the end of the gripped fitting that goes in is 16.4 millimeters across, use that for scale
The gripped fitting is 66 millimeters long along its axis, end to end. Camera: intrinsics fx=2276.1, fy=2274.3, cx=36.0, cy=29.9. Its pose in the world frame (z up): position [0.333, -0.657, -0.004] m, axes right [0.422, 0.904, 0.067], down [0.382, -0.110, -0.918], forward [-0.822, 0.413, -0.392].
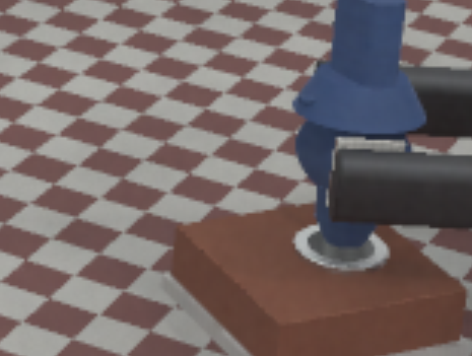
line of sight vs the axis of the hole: 62 deg
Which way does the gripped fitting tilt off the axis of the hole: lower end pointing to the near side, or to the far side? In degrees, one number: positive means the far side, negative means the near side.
-6
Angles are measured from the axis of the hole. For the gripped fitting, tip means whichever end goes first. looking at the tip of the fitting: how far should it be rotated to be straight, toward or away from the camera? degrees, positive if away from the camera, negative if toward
+6°
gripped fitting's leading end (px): [344, 240]
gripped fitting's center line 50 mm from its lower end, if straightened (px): [368, 60]
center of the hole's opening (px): [341, 244]
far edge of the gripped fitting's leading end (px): [345, 233]
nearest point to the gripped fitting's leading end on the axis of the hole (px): [342, 235]
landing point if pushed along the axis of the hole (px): [343, 249]
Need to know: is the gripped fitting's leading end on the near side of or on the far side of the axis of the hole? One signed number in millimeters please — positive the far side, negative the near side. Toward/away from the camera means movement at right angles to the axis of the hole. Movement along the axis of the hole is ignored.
-2.4
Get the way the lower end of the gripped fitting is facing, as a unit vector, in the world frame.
[0.09, -0.04, -0.99]
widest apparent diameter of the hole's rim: 69 px
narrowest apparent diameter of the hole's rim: 31 px
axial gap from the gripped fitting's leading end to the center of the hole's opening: 2.6 mm
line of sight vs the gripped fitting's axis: 68 deg
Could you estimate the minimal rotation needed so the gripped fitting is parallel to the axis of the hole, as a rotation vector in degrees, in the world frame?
[2, 5, 0]
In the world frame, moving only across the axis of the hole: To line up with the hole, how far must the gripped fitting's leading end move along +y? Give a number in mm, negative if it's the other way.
0.9
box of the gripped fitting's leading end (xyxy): [324, 232, 364, 248]
